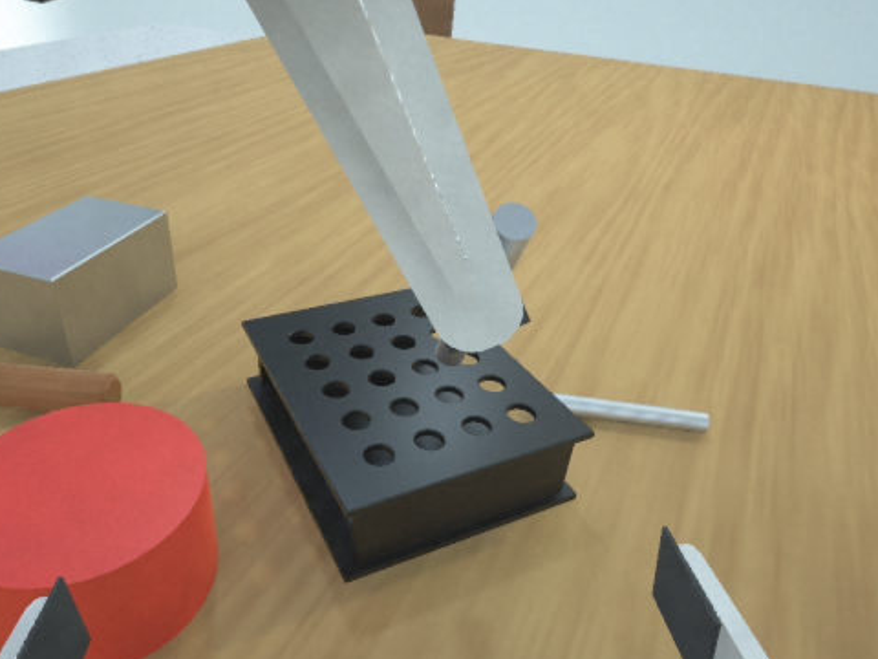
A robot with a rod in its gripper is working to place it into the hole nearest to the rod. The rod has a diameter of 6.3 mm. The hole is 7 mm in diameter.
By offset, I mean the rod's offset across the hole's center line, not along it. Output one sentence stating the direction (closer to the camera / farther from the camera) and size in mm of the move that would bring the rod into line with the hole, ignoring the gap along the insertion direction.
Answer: Move it 1.4 mm farther from the camera.
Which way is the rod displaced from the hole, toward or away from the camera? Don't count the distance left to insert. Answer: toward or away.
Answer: toward
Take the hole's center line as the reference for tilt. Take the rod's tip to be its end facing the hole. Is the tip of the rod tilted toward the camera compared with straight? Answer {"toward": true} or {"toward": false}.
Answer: {"toward": false}
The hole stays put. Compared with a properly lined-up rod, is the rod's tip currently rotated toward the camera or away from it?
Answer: The tip is rotated 32° away from the camera.
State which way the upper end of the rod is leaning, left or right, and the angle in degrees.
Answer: Right, 8 degrees
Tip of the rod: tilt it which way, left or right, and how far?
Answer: 8° to the right
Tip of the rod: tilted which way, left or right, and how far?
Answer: 8° to the left
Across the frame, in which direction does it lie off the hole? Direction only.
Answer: right
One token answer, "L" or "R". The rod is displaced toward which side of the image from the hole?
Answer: R
